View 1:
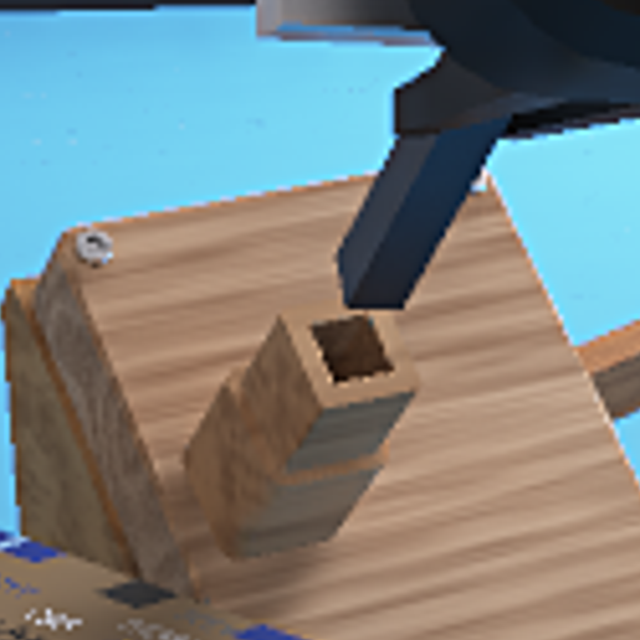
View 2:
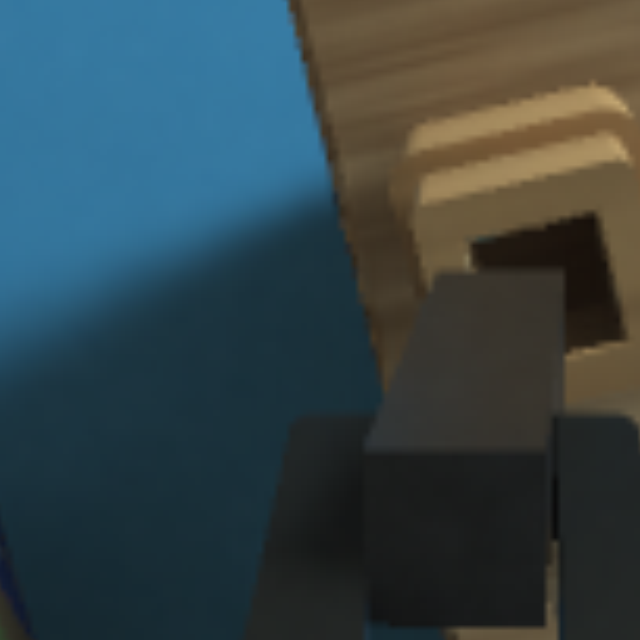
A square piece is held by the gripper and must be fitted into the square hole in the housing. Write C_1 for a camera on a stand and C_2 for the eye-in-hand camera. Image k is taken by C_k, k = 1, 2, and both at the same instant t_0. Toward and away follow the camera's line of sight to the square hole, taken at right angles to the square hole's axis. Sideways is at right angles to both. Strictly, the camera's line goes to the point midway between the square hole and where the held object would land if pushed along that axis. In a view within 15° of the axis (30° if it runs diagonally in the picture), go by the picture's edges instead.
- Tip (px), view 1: (369, 282)
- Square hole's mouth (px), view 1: (351, 348)
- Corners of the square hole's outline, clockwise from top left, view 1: (309, 326), (367, 314), (393, 371), (335, 383)
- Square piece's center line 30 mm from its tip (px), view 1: (434, 162)
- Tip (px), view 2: (501, 332)
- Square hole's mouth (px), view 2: (546, 292)
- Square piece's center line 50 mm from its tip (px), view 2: (457, 524)
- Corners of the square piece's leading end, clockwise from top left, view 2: (437, 268), (565, 270), (565, 395), (437, 394)
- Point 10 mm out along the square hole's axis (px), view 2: (551, 315)
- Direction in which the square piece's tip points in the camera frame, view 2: [0.06, -0.09, 0.99]
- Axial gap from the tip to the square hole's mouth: 17.5 mm
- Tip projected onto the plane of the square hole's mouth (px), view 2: (497, 291)
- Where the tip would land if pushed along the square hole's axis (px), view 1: (328, 347)
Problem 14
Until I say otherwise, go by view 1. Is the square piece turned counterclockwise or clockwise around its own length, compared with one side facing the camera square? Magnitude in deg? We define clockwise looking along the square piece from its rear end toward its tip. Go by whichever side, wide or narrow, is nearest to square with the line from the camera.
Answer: Counterclockwise, 33.8 deg
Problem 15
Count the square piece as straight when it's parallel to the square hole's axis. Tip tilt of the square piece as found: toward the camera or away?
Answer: As found, the tip is tilted 2.5° away from the camera.
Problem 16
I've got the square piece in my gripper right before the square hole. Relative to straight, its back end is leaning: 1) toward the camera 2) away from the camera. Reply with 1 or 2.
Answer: 1
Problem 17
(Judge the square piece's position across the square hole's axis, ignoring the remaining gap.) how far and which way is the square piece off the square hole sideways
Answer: 2.9 mm left
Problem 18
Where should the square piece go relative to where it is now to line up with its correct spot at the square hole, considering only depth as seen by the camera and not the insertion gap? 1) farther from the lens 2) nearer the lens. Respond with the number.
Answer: 1
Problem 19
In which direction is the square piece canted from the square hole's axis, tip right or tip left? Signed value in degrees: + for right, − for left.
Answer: 2.2
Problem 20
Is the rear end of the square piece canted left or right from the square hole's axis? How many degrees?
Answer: Left, 2.2 deg
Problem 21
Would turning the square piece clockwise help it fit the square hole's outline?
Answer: No.
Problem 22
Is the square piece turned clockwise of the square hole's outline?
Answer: Yes.
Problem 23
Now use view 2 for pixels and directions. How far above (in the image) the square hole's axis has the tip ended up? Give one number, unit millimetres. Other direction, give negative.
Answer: 0.1
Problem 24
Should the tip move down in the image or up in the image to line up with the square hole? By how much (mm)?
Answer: Down, 0.1 mm
